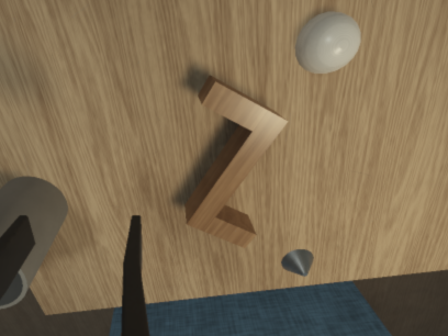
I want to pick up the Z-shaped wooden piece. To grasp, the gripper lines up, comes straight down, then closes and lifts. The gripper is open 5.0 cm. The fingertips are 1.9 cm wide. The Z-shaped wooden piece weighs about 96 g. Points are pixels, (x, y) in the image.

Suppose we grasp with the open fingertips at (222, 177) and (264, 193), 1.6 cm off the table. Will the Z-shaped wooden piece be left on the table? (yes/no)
yes
